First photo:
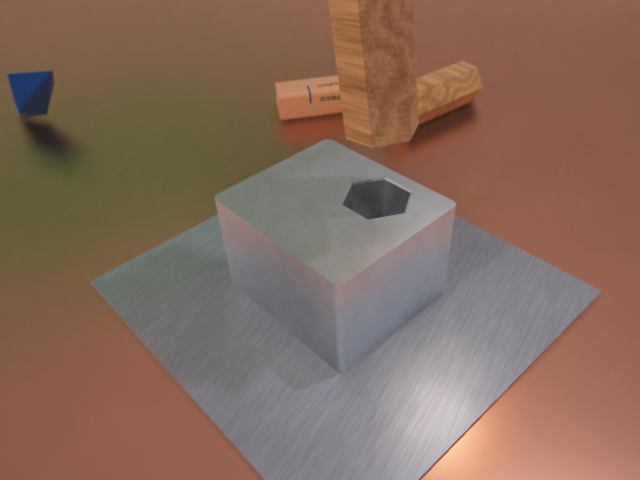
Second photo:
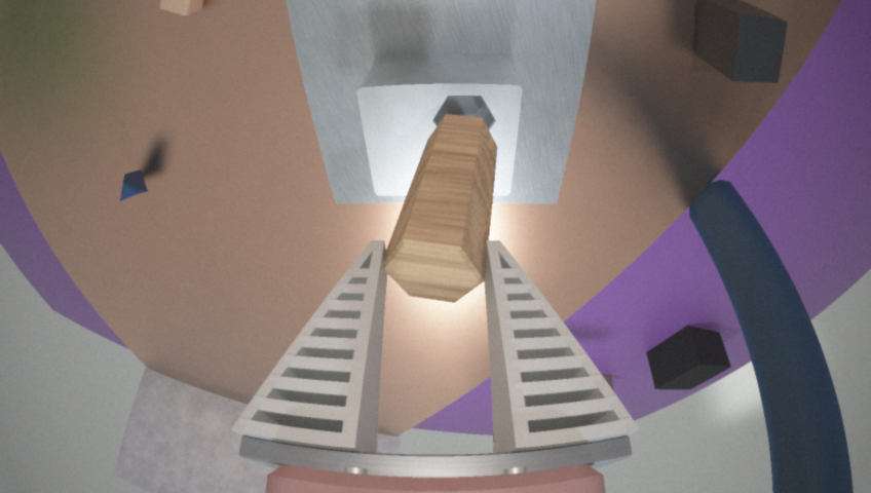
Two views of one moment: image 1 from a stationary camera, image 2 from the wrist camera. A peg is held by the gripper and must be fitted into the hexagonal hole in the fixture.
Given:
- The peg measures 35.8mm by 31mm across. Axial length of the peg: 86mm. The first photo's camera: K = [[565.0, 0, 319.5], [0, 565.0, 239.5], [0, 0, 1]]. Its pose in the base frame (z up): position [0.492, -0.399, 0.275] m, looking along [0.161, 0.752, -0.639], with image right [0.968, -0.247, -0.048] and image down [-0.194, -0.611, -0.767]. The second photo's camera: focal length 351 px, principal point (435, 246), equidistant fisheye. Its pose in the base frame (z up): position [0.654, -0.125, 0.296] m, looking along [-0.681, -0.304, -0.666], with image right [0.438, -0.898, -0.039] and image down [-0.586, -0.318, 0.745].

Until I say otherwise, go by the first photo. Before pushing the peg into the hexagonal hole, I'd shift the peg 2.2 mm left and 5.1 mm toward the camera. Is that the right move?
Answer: Not yet. Swing the peg's tail end 6° right and 5° toward the camera, pivoting on its tip. Turn it 2° counterclockwise, as seen from its tail end. Then make that move, and guide it straight in.
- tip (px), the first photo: (382, 133)
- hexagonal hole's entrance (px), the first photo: (376, 197)
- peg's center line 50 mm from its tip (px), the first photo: (373, 25)
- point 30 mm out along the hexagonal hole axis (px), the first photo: (377, 145)
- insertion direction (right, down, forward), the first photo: [0.05, 0.77, 0.64]
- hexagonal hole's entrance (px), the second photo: (464, 120)
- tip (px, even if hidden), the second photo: (462, 141)
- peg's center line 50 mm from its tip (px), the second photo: (447, 205)
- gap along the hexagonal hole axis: 33.6 mm
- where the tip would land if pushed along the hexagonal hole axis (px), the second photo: (461, 112)
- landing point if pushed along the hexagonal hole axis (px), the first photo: (381, 191)

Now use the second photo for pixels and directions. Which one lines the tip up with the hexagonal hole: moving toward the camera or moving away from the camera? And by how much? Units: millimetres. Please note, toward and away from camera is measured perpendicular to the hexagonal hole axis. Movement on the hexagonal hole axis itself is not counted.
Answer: away, 5.3 mm
